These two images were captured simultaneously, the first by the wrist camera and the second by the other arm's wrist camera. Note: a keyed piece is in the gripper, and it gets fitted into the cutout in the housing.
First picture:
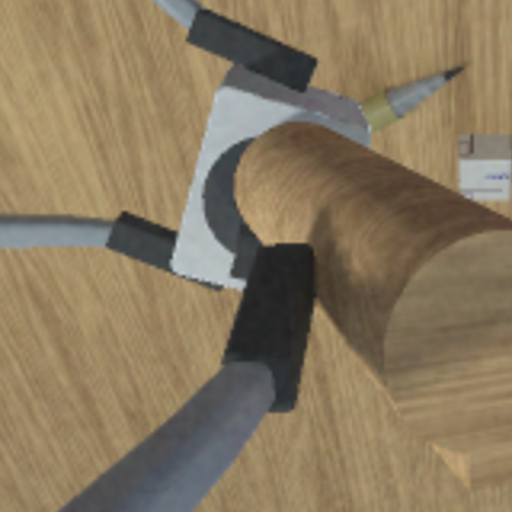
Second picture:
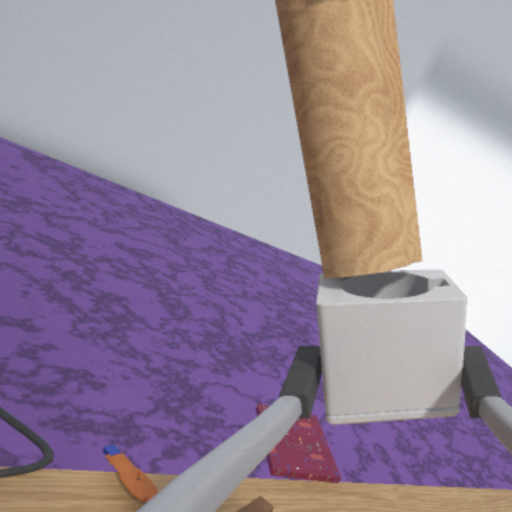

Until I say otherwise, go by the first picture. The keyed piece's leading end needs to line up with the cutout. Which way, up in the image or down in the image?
Down
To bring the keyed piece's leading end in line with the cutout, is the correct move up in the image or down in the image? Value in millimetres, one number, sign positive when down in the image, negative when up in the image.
4
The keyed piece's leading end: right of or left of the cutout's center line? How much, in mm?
Right, 7 mm
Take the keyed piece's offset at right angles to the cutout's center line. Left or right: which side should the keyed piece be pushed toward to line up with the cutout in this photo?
left
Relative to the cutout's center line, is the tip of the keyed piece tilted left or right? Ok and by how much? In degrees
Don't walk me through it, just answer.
Left, 12 degrees
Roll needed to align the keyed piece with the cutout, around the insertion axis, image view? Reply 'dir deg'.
cw 18
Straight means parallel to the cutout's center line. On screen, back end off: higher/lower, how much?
Higher, 3°
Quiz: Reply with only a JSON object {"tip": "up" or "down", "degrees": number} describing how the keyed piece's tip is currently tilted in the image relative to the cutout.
{"tip": "down", "degrees": 3}
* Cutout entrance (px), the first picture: (271, 201)
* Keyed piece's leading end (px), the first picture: (299, 185)
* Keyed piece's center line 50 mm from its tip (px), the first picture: (357, 232)
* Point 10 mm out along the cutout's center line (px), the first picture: (270, 212)
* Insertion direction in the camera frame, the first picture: [-0.15, -0.30, 0.94]
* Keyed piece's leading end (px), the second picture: (367, 270)
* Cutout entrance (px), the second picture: (387, 284)
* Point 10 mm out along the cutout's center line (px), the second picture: (387, 253)
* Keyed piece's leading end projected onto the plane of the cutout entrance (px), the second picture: (367, 280)
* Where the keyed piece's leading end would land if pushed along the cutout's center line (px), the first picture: (299, 182)
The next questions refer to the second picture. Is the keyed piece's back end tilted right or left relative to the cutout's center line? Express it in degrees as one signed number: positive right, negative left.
-7
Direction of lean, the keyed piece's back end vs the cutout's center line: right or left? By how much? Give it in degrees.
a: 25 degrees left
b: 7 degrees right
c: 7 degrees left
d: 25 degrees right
c
